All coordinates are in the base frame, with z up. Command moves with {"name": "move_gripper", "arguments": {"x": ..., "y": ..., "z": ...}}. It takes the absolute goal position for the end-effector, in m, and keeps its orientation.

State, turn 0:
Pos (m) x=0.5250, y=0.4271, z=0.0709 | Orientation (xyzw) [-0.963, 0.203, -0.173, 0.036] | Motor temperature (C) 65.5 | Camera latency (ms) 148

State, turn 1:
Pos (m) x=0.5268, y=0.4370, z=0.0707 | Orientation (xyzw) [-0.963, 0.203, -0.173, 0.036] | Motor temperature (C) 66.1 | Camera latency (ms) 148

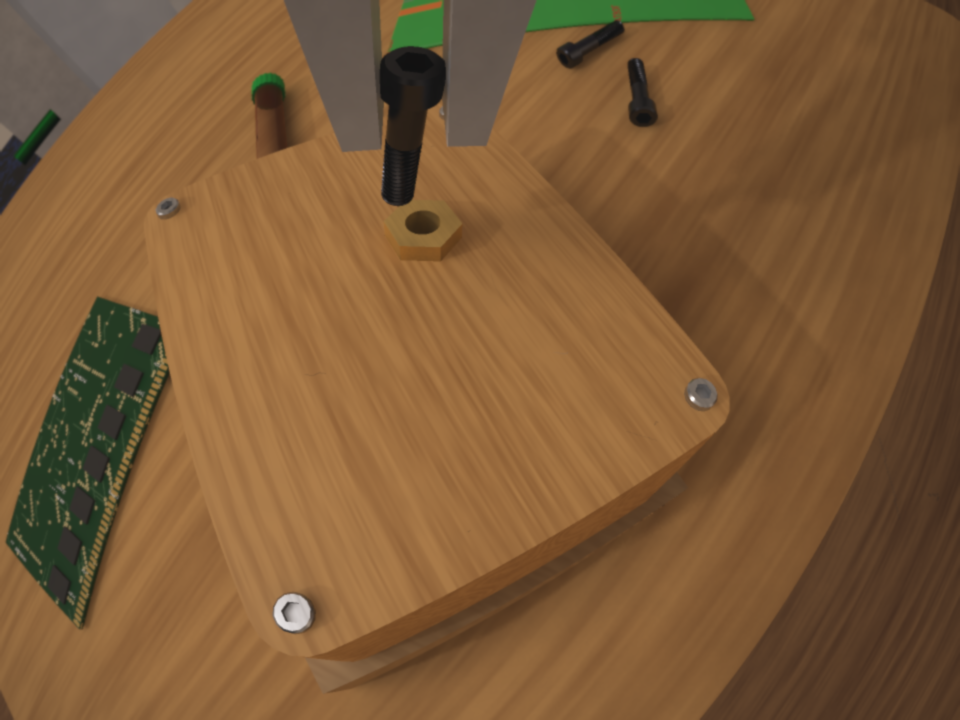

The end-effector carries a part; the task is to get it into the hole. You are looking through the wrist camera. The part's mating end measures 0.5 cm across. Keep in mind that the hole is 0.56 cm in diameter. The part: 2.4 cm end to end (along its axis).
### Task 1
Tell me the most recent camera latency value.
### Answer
148 ms
